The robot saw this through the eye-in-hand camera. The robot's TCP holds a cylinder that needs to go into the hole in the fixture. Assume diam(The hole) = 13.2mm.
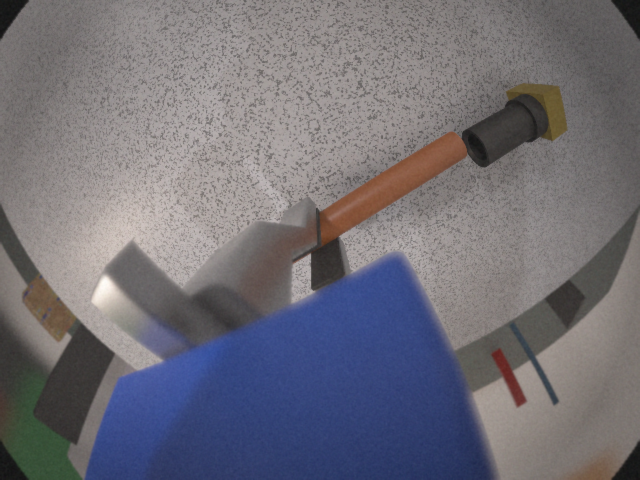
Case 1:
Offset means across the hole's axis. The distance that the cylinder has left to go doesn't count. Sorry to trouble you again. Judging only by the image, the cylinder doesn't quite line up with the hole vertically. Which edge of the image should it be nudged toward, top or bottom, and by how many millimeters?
Bottom, 5.4 mm

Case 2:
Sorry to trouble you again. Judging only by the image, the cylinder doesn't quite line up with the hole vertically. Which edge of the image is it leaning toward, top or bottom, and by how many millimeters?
Top, 5.4 mm

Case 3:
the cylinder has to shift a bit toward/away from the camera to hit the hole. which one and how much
away, 3.1 mm

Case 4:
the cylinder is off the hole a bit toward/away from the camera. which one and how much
toward, 3.1 mm

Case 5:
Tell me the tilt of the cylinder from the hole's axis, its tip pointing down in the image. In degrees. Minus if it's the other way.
-1

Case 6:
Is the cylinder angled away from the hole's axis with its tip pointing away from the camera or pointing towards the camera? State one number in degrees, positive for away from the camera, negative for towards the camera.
+1
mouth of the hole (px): [475, 148]
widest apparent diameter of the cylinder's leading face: 30 px
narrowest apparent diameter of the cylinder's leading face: 12 px
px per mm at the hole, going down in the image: 2.3
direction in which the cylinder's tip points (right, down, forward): [0.82, -0.51, -0.25]
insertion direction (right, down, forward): [0.83, -0.49, -0.27]
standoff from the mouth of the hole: 0.84 cm
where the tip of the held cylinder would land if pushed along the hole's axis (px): [471, 136]
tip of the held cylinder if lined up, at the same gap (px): [461, 156]
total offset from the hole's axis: 0.62 cm
